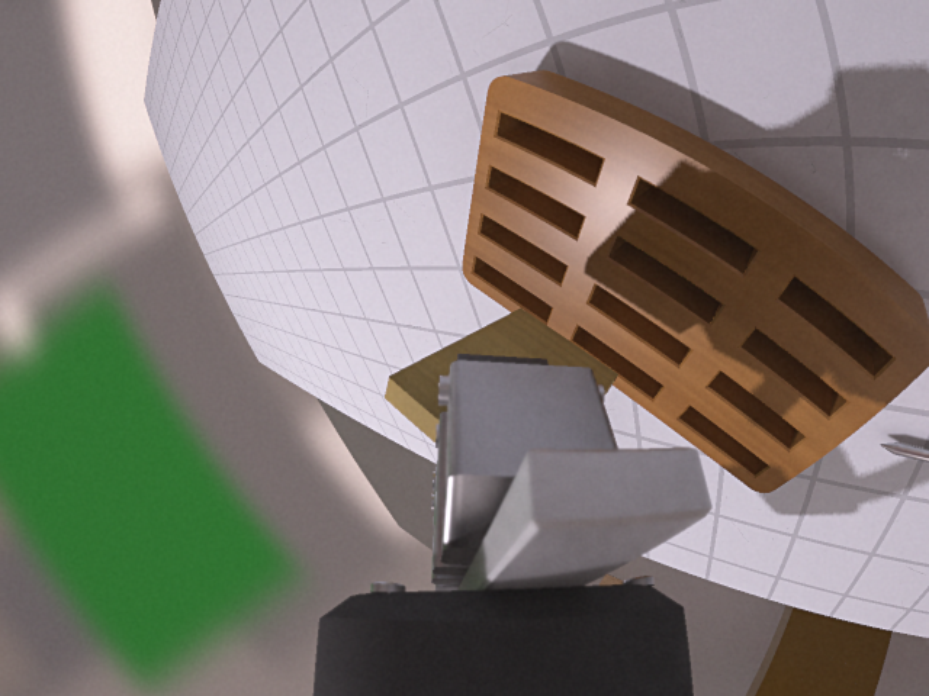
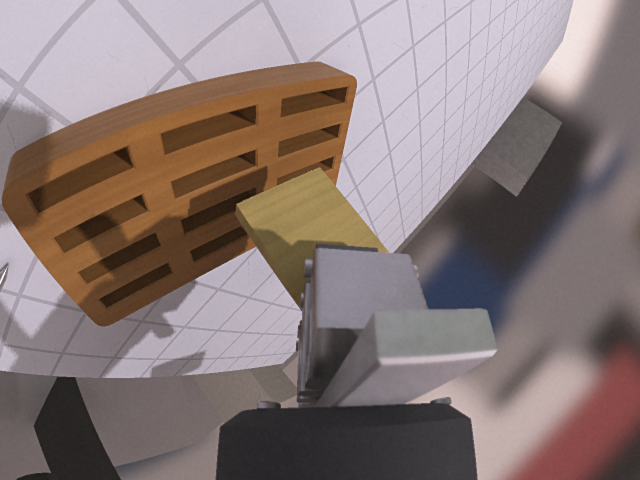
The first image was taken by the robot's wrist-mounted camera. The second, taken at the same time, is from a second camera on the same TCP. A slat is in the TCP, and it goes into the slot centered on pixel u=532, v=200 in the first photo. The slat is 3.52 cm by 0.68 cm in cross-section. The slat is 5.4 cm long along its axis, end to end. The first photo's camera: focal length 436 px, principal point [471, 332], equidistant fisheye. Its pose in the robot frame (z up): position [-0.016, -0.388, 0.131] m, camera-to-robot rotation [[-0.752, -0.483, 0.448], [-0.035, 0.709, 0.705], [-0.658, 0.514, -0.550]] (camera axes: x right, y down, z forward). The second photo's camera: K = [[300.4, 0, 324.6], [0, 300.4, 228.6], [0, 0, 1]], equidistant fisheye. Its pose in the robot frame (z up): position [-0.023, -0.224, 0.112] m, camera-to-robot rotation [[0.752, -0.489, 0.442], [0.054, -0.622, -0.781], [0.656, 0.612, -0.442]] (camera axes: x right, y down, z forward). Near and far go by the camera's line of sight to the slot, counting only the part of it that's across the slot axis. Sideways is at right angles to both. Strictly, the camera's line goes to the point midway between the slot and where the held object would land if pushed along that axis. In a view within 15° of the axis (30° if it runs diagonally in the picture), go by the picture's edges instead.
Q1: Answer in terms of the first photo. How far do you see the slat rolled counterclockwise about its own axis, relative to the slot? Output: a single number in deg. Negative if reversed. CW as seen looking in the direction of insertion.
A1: 2

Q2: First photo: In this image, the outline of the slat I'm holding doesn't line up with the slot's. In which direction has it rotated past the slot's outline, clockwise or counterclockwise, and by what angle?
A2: Counterclockwise, 2°.

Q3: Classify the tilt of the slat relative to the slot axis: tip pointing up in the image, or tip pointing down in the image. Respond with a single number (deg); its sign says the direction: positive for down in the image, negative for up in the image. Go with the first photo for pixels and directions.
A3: 7

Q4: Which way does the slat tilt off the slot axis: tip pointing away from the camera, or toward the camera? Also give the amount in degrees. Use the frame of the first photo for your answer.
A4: Away, 14°
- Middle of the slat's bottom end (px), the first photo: [564, 348]
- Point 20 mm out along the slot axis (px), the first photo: [492, 222]
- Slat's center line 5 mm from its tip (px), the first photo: [556, 354]
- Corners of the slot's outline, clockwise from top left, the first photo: [490, 166], [583, 217], [576, 238], [486, 187]
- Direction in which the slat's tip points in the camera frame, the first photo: [0.60, -0.31, 0.74]
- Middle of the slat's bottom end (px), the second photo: [279, 189]
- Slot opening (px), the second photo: [307, 173]
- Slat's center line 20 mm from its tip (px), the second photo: [312, 233]
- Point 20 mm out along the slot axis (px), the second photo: [333, 195]
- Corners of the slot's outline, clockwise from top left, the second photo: [277, 179], [334, 156], [332, 169], [277, 192]
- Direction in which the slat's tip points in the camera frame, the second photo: [-0.60, -0.77, 0.22]
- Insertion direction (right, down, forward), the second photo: [-0.66, -0.61, 0.44]
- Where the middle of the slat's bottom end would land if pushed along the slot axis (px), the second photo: [245, 157]
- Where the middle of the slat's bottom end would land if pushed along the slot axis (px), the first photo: [602, 309]

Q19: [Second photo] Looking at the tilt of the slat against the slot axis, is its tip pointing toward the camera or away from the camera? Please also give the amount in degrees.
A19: Toward, 13°

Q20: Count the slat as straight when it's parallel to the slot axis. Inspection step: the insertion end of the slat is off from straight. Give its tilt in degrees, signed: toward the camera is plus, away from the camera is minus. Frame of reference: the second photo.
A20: 13°
